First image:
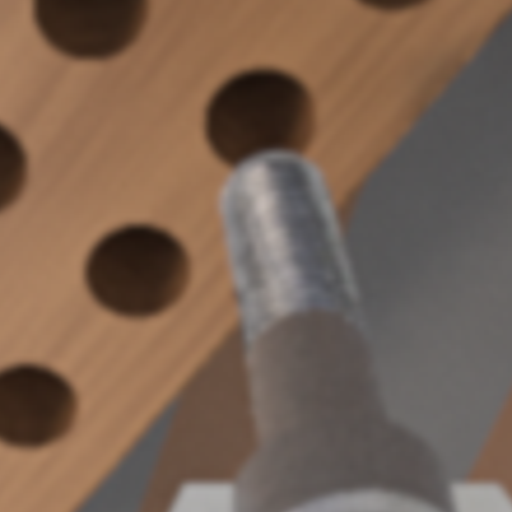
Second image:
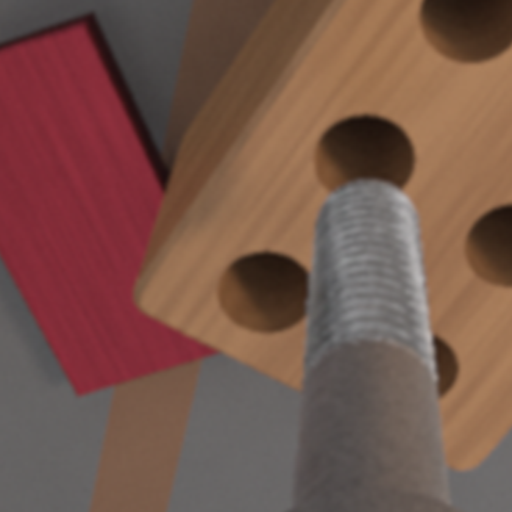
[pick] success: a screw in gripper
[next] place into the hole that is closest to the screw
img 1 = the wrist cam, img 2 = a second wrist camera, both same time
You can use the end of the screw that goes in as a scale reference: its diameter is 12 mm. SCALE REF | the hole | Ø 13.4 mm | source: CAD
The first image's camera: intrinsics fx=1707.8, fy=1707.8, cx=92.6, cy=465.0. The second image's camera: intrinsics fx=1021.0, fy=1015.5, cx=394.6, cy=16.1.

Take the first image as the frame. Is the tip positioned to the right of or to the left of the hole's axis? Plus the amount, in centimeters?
0.0 cm

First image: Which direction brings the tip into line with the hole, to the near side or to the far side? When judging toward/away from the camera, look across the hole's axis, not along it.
Near side

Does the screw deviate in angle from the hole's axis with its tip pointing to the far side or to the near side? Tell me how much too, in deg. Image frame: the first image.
Near side, 3.5°
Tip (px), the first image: [274, 198]
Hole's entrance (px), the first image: [260, 121]
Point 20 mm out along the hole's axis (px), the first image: [276, 197]
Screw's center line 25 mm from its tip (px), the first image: [301, 325]
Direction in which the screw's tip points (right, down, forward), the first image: [-0.02, -0.62, 0.78]
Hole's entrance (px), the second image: [364, 160]
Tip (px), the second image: [367, 224]
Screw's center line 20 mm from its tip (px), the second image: [368, 323]
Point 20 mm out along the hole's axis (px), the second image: [368, 243]
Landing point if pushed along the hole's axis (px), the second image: [364, 152]
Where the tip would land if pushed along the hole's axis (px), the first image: [260, 130]

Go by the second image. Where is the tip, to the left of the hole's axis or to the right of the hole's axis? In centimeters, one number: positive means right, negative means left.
0.0
